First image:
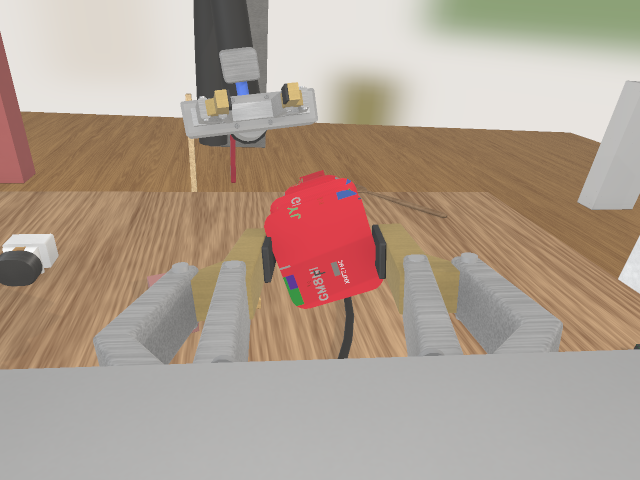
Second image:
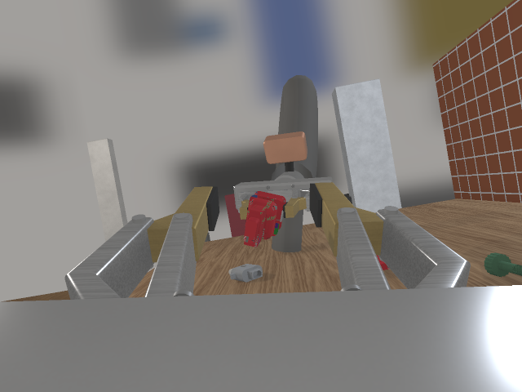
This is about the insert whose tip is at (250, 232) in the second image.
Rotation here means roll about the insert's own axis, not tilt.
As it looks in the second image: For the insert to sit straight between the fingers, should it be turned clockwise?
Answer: no
